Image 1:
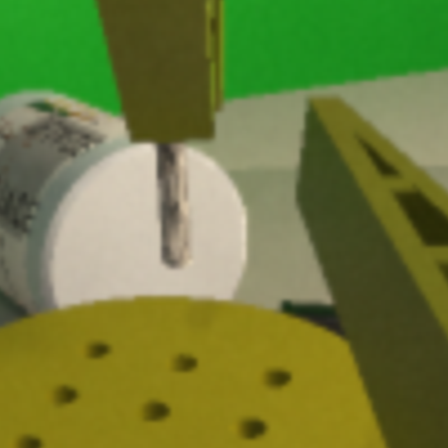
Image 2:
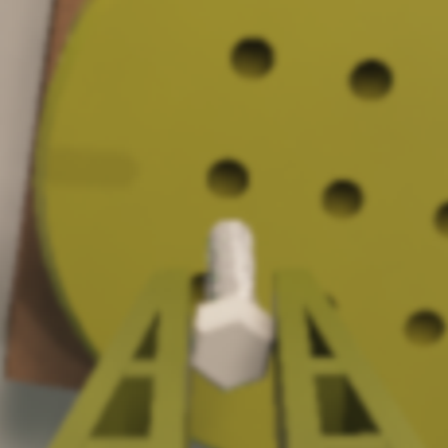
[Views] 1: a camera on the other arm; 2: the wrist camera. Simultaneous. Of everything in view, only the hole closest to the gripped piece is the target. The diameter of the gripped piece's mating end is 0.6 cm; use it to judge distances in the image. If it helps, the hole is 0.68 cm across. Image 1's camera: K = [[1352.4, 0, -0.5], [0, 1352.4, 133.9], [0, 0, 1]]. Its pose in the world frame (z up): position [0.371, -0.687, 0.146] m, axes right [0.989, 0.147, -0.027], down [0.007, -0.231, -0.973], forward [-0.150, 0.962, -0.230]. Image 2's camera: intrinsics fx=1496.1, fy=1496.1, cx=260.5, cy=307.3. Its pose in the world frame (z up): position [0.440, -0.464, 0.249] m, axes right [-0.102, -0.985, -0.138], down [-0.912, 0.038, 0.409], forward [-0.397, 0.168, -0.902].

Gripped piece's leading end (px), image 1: (177, 261)
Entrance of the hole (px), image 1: (181, 363)
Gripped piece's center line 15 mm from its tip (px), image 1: (173, 194)
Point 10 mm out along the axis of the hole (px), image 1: (179, 321)
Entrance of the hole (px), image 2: (228, 179)
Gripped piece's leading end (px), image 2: (230, 239)
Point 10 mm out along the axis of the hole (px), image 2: (228, 203)
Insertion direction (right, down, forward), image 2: [-0.03, -0.44, 0.90]
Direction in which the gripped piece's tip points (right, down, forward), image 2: [-0.03, -0.44, 0.90]
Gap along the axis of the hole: 24 mm
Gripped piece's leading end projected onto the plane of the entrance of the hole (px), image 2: (228, 177)
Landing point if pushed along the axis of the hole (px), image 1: (183, 364)
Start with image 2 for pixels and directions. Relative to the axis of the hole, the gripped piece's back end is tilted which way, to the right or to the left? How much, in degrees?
0 degrees
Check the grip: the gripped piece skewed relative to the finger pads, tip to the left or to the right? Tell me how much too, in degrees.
0 degrees
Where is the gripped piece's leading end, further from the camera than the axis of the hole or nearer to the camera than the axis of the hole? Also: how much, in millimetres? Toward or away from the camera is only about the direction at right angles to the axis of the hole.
0 mm
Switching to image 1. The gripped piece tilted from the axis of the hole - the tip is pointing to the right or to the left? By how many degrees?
0 degrees
